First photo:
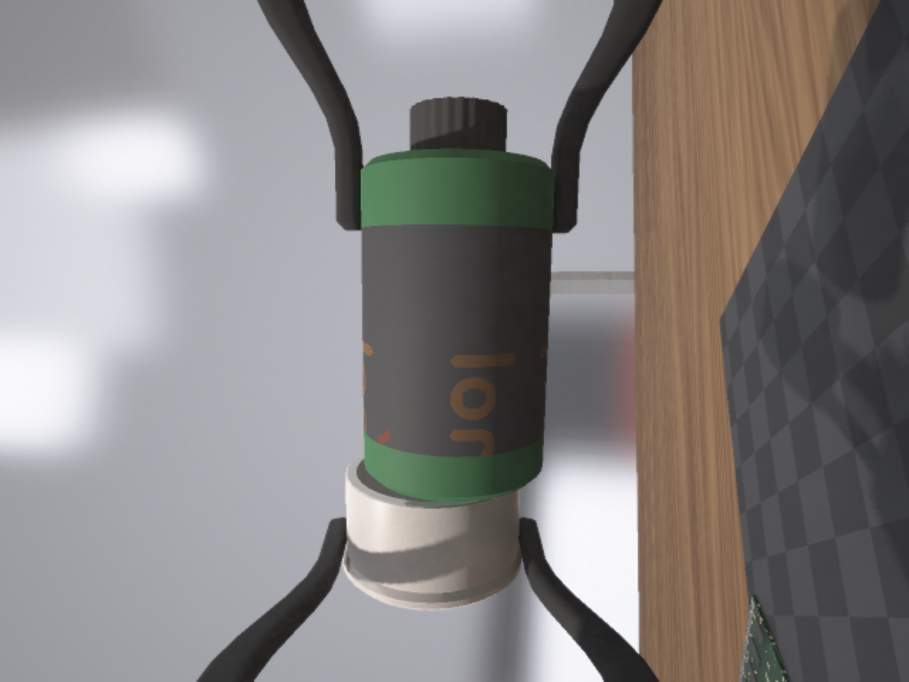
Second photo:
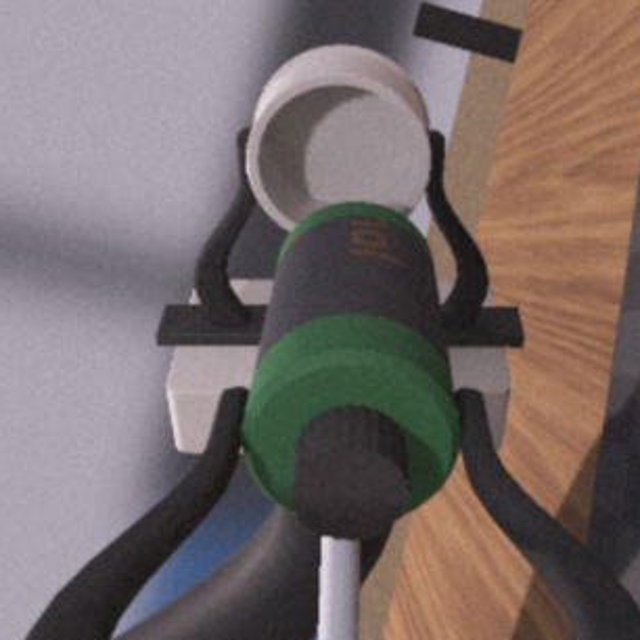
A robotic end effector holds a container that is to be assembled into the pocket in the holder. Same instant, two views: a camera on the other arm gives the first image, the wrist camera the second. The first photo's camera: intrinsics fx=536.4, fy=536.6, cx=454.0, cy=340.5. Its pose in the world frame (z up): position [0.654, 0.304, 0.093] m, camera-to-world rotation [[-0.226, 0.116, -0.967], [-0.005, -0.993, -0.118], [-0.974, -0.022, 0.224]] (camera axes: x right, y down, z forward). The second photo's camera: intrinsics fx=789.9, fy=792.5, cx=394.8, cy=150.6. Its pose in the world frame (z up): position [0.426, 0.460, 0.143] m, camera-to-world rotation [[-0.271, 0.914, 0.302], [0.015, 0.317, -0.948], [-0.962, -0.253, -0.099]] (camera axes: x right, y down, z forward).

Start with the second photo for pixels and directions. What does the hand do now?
Shift the container 7 mm to the left and 27 mm nearer to the camera. Then guide it straight in.
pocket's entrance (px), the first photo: (433, 467)
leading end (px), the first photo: (453, 465)
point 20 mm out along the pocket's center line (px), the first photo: (434, 403)
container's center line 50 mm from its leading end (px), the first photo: (456, 264)
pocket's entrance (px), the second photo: (339, 163)
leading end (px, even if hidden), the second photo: (356, 269)
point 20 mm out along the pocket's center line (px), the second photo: (336, 191)
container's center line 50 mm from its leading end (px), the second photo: (353, 378)
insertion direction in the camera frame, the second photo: [-0.03, -0.35, 0.93]
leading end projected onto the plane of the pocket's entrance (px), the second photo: (357, 249)
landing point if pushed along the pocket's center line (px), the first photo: (452, 509)
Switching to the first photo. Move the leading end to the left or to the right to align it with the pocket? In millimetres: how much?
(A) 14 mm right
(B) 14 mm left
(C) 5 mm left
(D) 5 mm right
C
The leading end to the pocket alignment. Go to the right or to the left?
left
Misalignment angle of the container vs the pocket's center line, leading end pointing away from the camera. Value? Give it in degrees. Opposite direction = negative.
0
